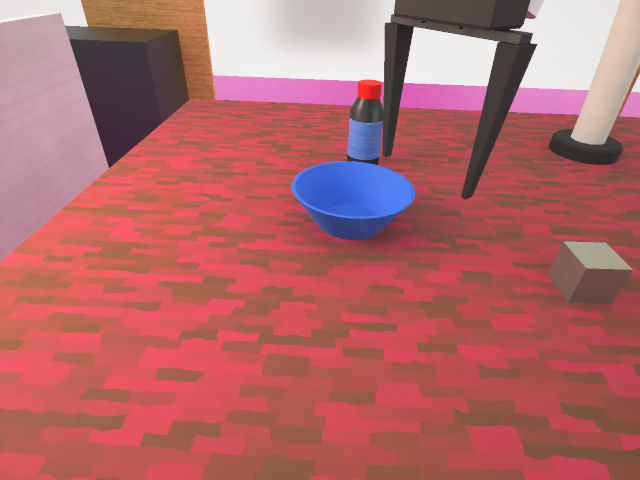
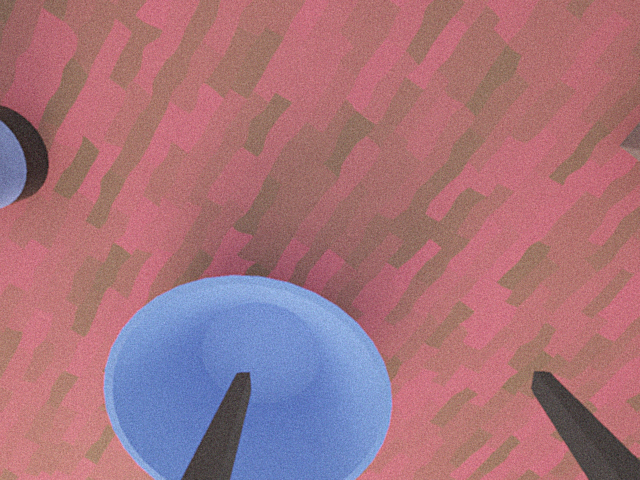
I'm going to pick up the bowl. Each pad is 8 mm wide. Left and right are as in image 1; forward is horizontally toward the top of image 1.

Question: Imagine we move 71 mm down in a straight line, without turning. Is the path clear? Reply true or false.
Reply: false
